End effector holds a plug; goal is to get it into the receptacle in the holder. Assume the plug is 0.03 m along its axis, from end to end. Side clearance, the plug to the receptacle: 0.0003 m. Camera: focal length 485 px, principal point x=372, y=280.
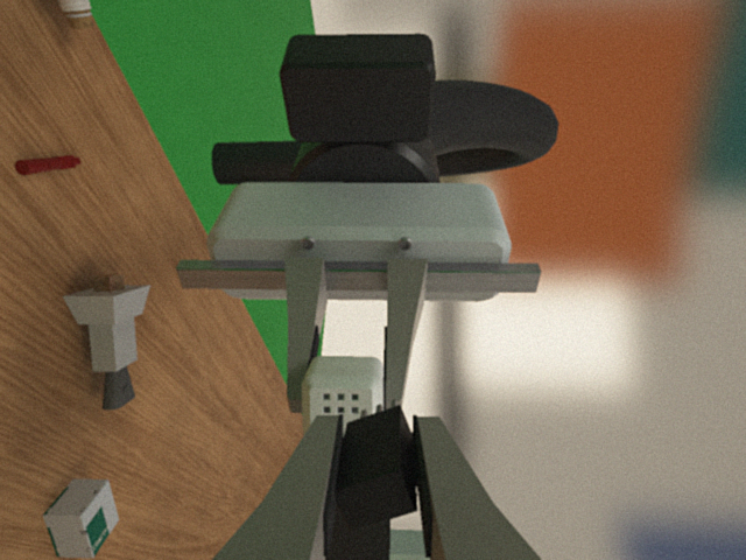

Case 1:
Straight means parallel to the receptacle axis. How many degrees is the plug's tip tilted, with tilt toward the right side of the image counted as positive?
2°
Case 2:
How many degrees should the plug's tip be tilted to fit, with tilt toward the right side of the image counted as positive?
-2°
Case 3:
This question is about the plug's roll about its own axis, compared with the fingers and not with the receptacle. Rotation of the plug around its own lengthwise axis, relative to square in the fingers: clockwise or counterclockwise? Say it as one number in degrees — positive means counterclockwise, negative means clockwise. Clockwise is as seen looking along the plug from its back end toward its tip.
22
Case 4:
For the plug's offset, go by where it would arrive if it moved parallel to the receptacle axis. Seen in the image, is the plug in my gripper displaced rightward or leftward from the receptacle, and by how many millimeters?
Rightward, 10.0 mm
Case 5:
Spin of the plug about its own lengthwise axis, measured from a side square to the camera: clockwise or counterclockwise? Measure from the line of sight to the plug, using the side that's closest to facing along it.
counterclockwise
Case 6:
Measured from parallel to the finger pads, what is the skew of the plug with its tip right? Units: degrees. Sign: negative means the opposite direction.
3
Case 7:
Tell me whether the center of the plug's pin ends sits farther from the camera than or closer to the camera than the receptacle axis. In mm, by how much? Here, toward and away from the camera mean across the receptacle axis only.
6.2 mm closer
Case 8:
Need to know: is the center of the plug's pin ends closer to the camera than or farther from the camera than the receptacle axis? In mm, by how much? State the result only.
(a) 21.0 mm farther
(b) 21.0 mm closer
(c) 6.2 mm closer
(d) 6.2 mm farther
c
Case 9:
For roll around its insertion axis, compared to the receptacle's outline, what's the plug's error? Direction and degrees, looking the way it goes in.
Counterclockwise 22°
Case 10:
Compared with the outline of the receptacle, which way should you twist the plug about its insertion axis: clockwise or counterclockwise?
Twist it clockwise.
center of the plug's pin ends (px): x=382, y=413
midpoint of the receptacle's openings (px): x=340, y=403
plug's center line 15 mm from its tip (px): x=378, y=450
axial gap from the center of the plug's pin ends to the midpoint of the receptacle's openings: 14.3 mm
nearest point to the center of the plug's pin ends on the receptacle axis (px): x=333, y=433
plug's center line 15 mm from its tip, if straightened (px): x=381, y=452
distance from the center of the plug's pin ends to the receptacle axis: 11.7 mm
